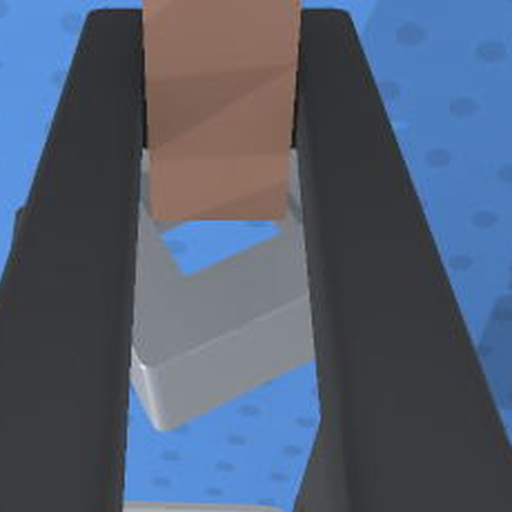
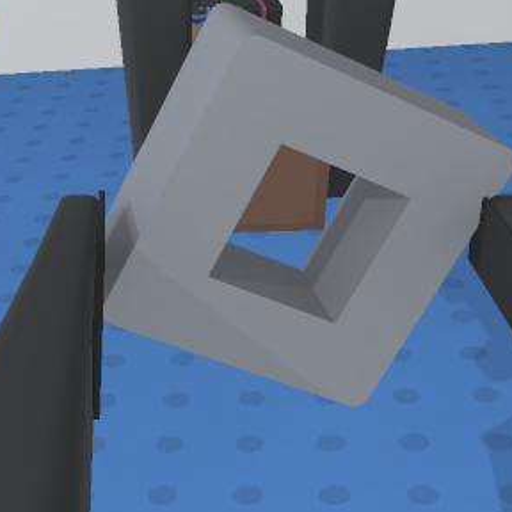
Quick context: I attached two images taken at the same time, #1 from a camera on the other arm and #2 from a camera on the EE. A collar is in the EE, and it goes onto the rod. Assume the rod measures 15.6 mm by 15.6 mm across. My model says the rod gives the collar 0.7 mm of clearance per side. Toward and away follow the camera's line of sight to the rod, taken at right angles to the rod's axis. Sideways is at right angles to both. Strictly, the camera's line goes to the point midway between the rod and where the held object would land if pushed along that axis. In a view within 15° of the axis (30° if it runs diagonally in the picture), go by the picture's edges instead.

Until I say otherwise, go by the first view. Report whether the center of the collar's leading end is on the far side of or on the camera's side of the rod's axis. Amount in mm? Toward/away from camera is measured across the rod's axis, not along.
0 mm
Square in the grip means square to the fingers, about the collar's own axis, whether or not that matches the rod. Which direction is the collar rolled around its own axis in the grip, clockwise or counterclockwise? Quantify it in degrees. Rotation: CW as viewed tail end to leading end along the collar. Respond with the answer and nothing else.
Clockwise, 26°
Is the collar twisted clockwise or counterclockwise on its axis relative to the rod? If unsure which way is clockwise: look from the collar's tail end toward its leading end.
Clockwise
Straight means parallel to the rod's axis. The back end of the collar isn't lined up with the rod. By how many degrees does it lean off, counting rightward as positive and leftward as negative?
+5°
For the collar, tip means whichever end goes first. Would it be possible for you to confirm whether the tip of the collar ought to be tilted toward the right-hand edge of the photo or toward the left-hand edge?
It ought to be tilted toward the right-hand edge.
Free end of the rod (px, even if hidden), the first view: (217, 179)
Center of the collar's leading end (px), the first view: (217, 198)
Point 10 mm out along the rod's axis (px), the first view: (216, 230)
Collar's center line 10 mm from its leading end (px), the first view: (223, 246)
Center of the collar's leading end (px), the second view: (275, 189)
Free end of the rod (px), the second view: (270, 182)
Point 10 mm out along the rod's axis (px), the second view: (286, 215)
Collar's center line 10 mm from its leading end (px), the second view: (300, 224)
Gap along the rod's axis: 3 mm
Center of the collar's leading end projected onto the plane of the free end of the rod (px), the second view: (271, 179)
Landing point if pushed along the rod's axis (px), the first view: (217, 182)
